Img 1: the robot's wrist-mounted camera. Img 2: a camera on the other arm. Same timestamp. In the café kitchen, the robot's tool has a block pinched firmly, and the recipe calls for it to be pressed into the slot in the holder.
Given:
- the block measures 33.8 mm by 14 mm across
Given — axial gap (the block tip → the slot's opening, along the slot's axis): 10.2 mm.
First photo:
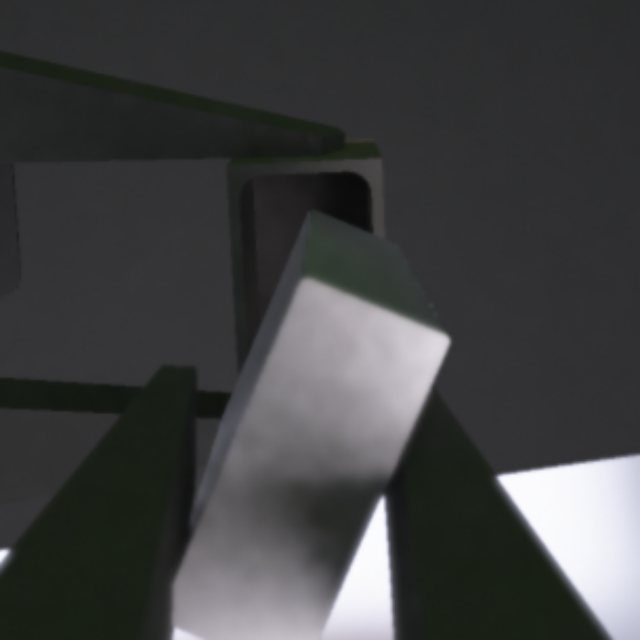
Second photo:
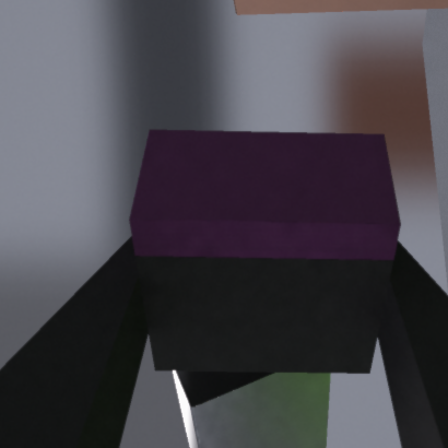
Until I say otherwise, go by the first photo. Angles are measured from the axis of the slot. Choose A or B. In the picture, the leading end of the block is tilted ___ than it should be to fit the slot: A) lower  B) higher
A
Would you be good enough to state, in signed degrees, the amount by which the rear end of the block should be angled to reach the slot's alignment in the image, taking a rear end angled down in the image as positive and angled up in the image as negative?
+3°
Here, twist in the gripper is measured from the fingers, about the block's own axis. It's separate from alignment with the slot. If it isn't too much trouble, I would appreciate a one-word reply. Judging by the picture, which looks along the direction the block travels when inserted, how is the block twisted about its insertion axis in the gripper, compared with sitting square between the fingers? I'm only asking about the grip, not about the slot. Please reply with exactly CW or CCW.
CW
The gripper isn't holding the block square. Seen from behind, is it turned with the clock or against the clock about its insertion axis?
It's turned with the clock.
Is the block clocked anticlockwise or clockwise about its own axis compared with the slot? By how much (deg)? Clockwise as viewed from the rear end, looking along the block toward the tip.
Clockwise, 25 degrees
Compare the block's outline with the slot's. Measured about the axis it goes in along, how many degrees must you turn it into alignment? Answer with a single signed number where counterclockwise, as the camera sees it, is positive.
+25 degrees
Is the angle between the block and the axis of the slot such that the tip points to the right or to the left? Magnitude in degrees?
0 degrees
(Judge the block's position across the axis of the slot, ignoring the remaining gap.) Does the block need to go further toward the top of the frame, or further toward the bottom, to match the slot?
Further toward the top
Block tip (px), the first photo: (309,334)
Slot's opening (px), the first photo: (310,303)
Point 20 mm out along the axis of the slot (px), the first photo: (307,332)
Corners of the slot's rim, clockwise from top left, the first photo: (238,176), (370,170), (380,428), (251,432)
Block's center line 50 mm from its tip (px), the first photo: (305,416)
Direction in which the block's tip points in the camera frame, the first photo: [0.05, -0.12, 0.99]
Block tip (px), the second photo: (251,352)
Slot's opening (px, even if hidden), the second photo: (263,324)
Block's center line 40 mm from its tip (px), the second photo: (258,438)
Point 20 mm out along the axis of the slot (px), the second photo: (262,376)
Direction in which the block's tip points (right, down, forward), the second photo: [-0.02, -0.73, -0.68]
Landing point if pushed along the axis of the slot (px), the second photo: (251,324)
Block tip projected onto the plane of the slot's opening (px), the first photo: (310,320)
